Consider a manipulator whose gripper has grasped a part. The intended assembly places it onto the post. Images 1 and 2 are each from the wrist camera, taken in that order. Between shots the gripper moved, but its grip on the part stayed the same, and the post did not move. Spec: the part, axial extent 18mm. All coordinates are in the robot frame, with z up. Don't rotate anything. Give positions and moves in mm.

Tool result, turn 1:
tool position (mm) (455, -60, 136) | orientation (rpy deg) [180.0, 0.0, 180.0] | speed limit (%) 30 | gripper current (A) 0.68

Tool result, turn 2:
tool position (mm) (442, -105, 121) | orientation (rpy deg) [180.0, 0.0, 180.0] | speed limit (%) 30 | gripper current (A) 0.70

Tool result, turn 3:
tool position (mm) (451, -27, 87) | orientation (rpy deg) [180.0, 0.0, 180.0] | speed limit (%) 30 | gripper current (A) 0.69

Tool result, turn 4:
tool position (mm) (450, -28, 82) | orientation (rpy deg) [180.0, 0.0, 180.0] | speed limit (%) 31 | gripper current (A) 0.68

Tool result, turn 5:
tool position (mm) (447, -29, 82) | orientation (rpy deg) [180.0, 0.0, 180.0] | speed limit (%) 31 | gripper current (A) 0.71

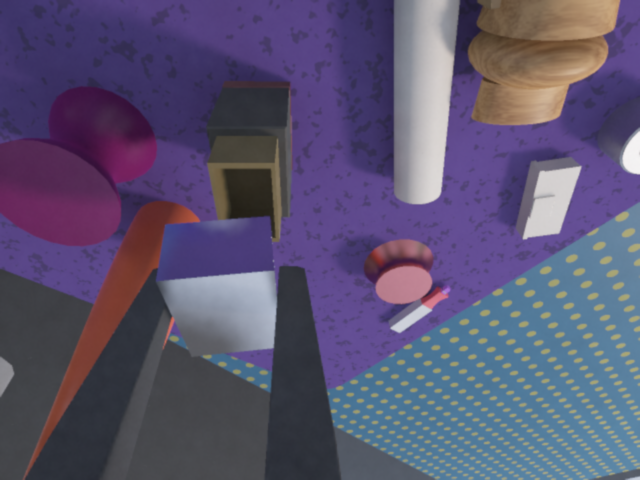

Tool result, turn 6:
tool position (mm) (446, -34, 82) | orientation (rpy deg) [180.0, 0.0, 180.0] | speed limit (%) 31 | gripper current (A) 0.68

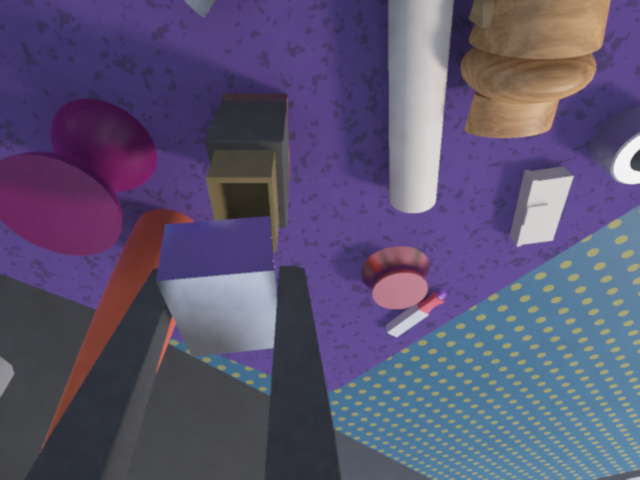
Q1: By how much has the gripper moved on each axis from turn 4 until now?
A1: (-4, -6, 0)
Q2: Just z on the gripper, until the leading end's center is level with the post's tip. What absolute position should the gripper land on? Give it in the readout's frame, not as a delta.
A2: (446, -34, 62)
